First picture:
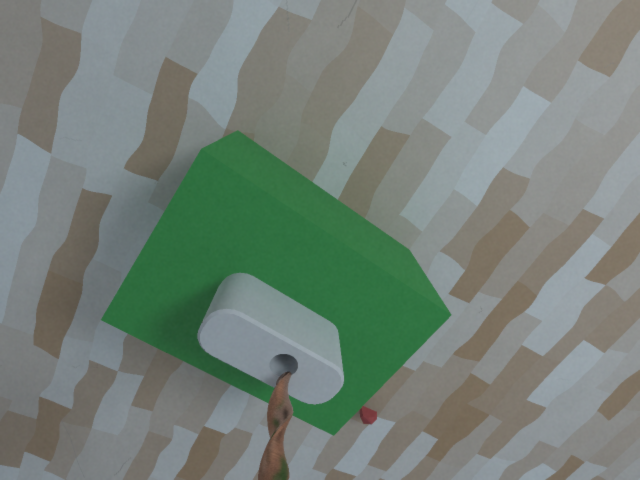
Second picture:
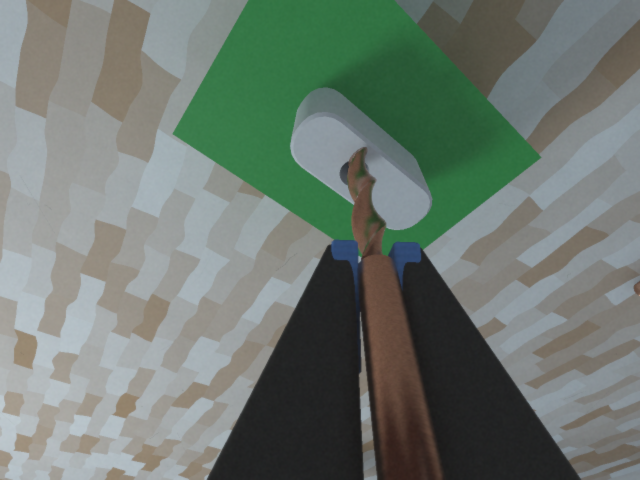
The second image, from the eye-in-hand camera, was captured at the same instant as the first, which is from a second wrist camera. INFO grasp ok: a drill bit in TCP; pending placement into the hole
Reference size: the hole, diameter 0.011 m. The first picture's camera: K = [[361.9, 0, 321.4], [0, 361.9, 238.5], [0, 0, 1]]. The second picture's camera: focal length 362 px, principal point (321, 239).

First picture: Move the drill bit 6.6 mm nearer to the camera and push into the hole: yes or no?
Yes. It's already straight, so go ahead.
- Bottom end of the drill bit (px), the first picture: (283, 379)
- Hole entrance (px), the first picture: (283, 365)
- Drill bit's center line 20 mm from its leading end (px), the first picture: (279, 422)
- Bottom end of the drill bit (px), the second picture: (357, 156)
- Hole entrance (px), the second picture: (354, 173)
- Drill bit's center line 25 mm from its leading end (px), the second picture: (364, 194)
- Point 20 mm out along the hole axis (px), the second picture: (358, 203)
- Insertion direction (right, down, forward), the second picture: [0.01, -0.61, 0.79]
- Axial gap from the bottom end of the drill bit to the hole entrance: 0.2 mm
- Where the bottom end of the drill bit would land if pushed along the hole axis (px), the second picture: (357, 156)
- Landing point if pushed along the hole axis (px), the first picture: (283, 379)
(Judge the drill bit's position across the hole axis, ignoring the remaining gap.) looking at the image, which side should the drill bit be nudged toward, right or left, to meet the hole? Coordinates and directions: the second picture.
left
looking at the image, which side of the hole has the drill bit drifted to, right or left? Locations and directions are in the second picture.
right
